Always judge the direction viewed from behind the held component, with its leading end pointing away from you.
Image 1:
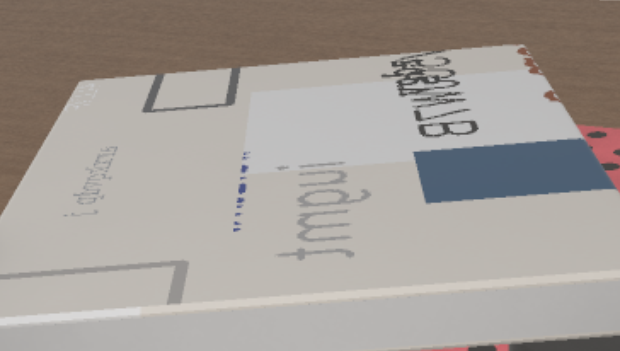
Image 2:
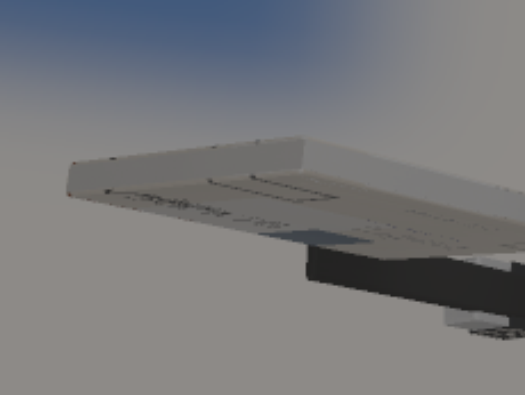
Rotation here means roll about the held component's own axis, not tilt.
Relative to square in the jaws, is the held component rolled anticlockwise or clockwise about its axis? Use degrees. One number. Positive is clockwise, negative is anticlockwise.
-5
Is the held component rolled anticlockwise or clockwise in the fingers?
anticlockwise
